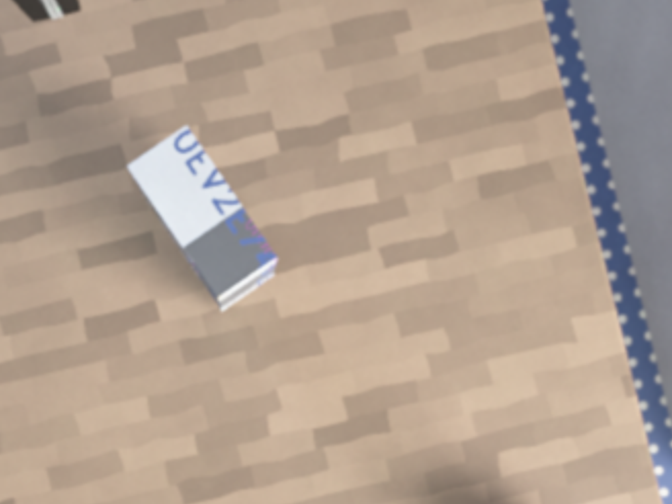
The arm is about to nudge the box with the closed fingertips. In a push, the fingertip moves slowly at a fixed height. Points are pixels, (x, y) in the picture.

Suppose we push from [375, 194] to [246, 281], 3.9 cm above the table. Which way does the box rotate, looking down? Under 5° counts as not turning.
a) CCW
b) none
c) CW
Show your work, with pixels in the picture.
In the picture, it goes mostly left.
The center of mass is at [205, 224]. Projected to the push's height, it's at [203, 216].
The push's line passes below the center of mass.
Pushing left, below the center of mass, turns it clockwise.
Answer: c
